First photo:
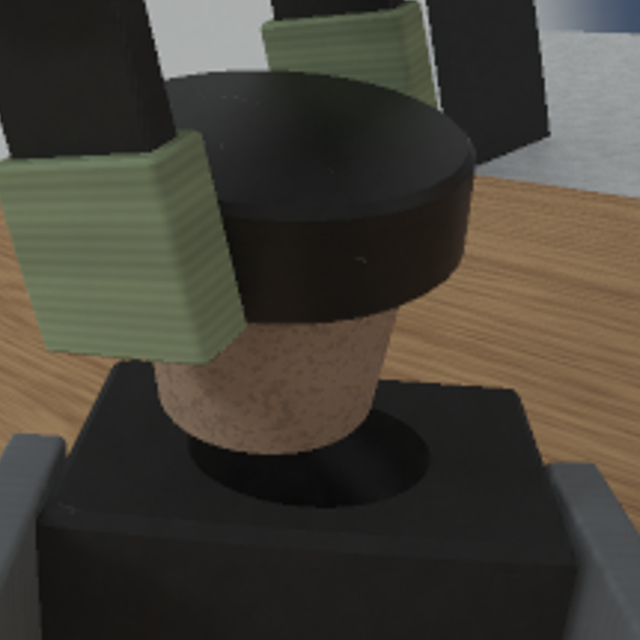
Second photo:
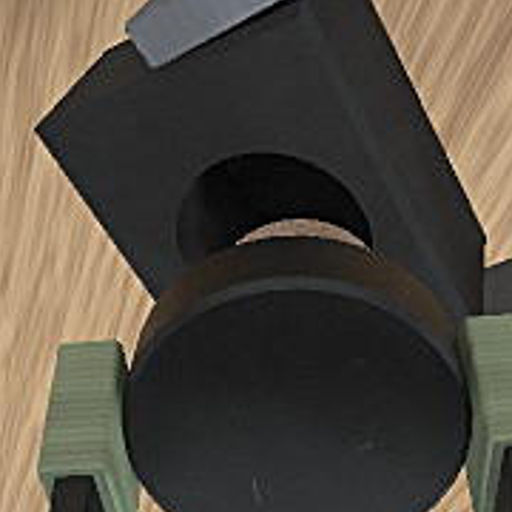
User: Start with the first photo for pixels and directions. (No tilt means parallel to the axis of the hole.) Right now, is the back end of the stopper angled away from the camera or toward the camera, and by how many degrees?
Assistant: Toward the camera, 10 degrees
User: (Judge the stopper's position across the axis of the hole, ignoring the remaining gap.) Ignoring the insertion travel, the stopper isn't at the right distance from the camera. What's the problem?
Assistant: It's too close to the camera.
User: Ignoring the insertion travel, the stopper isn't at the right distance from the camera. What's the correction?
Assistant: Move it farther from the camera.
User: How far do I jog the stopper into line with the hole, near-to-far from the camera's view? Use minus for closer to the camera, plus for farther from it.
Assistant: +3 mm
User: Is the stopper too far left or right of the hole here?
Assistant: left
